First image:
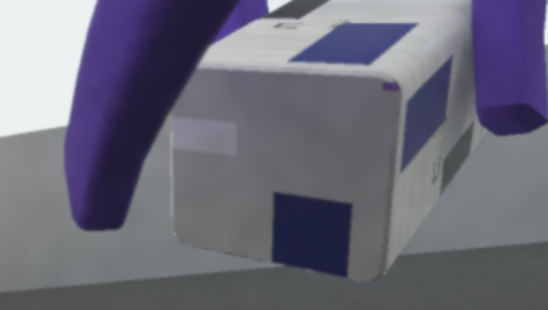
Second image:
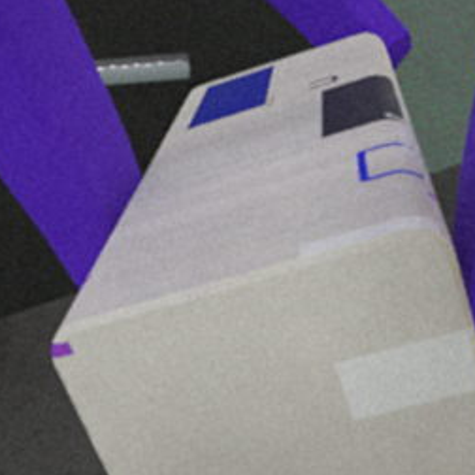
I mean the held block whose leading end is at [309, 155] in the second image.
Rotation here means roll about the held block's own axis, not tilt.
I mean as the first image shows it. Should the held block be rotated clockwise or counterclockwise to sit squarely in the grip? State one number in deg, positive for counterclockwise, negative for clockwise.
+14

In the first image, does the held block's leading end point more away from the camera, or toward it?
toward

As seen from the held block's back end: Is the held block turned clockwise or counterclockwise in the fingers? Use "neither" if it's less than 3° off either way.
counterclockwise

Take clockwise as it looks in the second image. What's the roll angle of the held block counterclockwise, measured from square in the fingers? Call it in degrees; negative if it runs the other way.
+14
